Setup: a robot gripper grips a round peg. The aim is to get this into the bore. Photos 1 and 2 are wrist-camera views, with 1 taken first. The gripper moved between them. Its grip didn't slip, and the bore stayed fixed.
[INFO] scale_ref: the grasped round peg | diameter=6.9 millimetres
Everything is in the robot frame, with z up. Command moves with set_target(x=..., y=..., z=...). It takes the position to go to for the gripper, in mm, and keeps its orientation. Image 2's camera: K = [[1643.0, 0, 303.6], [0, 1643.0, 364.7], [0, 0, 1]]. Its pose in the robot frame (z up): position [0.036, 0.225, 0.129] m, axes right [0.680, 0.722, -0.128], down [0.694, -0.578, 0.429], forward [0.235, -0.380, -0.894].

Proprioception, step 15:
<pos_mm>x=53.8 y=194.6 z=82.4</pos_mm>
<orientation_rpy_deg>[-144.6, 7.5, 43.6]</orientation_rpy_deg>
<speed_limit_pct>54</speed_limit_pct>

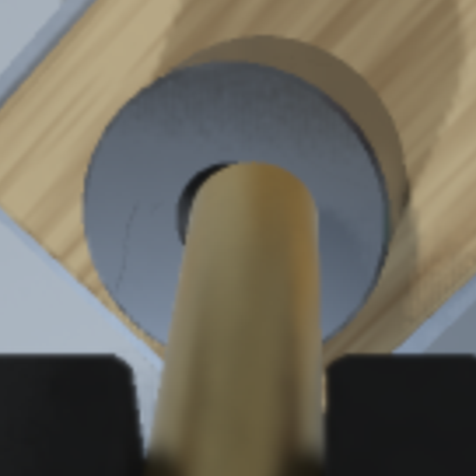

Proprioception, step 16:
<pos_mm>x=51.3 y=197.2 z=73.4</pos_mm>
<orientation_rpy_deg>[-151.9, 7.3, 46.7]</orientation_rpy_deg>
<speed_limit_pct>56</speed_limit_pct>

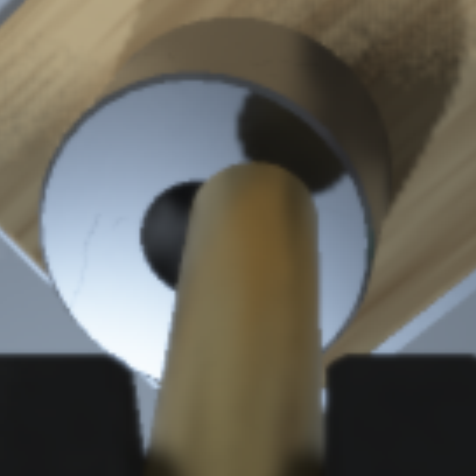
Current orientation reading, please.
[-151.9, 7.3, 46.7]
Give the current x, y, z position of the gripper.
x=51.3 y=197.2 z=73.4
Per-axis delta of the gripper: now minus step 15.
x=-2.5 y=2.6 z=-9.0
